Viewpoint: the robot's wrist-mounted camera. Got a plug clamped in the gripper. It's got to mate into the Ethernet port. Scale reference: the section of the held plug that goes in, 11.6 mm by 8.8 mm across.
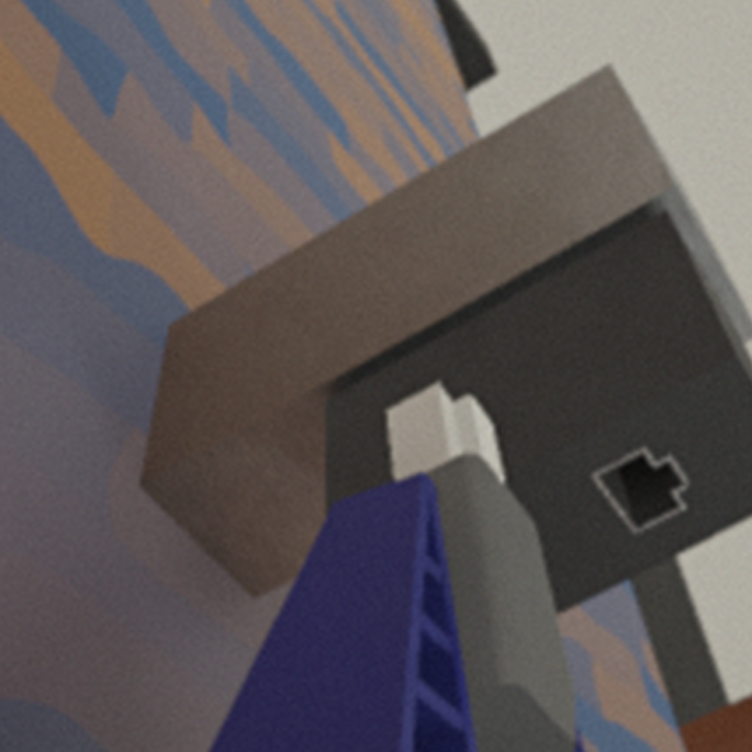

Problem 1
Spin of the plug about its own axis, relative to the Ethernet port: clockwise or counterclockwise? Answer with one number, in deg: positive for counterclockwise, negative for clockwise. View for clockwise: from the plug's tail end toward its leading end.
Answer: -1
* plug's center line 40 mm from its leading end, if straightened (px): (472, 701)
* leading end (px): (438, 430)
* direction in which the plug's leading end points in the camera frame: [-0.10, -0.48, 0.87]
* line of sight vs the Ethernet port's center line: 43°

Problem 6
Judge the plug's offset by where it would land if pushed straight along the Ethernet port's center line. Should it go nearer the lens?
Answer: No

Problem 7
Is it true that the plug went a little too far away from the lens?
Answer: No
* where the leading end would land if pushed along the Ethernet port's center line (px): (432, 378)
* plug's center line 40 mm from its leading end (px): (482, 697)
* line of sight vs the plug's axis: 38°
